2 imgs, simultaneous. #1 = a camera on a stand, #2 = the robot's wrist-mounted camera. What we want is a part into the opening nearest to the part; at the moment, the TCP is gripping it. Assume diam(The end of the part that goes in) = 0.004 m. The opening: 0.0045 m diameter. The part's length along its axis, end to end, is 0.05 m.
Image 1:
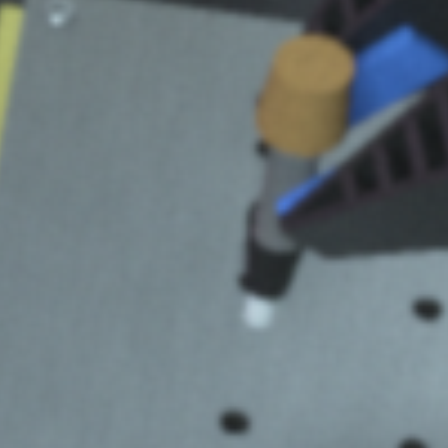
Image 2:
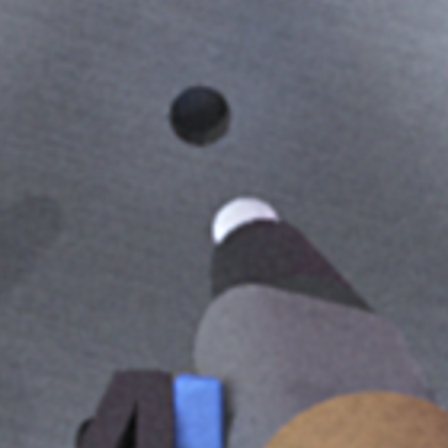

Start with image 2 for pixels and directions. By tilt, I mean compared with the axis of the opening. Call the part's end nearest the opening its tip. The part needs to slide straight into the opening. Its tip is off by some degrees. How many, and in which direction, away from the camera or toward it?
2 degrees, toward the camera.
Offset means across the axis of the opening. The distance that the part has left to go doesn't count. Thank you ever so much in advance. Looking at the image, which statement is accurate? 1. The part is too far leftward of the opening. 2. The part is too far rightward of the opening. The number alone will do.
2
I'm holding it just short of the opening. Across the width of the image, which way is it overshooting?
To the right.
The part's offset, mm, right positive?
1 mm
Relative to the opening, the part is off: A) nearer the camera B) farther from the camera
B
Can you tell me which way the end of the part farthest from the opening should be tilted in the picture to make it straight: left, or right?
Left
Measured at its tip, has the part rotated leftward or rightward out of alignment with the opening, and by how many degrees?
Leftward, 4°
